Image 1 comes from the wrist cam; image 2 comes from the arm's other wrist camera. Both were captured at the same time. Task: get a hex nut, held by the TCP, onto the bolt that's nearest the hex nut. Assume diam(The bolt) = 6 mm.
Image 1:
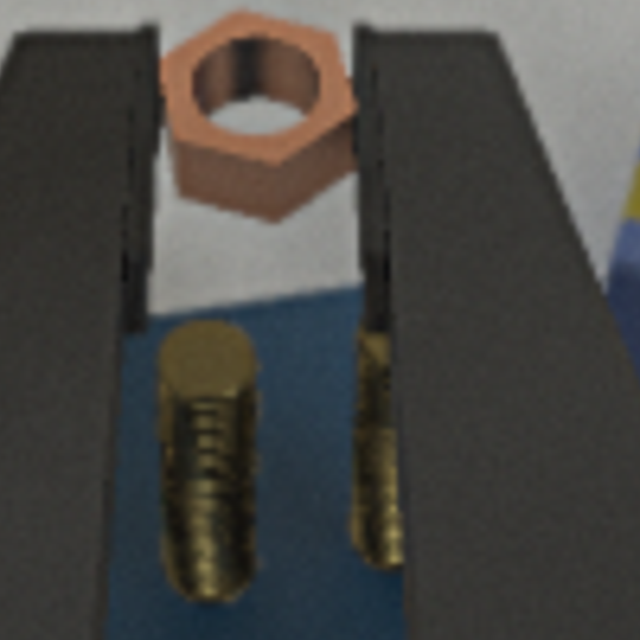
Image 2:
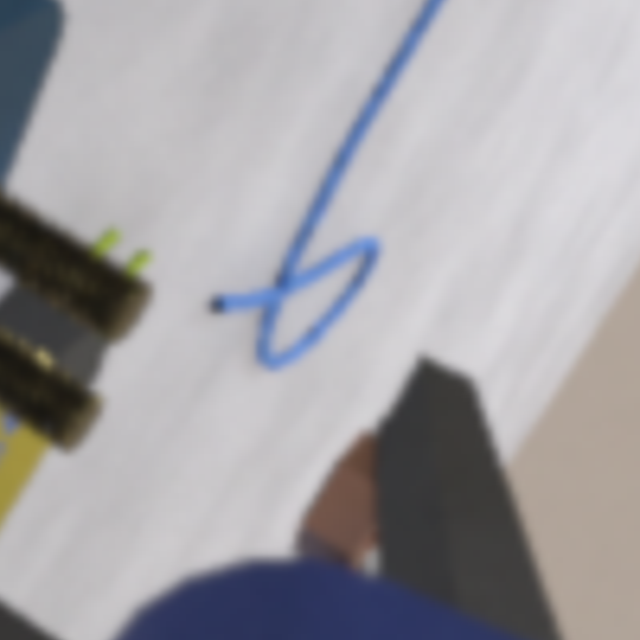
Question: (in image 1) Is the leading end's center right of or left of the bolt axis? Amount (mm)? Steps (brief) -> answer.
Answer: Leading end at [257, 148], bolt at [206, 357]
Gap along the axis ≈ 20.3 mm
Pushed straight on, it lands at [257, 374]
Its miss has a component of 50.6 px right
Scale that way ≈ 17.32 px/mm
Offset = 50.6 / 17.32 = 2.9 mm
So: 2.9 mm right
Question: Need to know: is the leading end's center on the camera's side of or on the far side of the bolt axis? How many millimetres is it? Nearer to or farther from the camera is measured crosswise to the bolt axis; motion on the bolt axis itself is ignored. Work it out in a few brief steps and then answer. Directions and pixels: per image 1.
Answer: Image 1: leading end at [257, 148], bolt at [206, 357]
Image 2: leading end at [326, 488], bolt at [133, 315]
Let g be the gap along the axis, d the offset away from image 1's camera, and s the offset to the right in image 1
s ≈ 2.9 mm
In image 1 it looks 10.9 mm out along the axis: 0.59 g + 0.81 d - 0.01 s = 10.9
In image 2 it looks 19.7 mm out along the axis: 0.97 g + 0.22 d + 0.1 s = 19.7
Solving: g = 20.3 mm, d = -1.3 mm
So: 1.3 mm to the camera's side
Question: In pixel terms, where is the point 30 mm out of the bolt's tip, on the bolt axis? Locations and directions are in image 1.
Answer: [200, 9]
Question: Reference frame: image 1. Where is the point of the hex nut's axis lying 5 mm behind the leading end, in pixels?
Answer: [256, 85]
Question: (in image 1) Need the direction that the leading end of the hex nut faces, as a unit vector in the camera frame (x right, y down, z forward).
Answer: [0.01, 0.74, 0.67]
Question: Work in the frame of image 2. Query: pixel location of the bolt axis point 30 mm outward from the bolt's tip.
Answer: [453, 522]
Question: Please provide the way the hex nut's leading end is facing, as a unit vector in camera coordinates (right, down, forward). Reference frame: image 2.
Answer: [-0.85, -0.51, 0.15]
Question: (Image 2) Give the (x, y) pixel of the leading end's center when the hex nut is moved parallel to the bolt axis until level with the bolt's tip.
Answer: [112, 349]
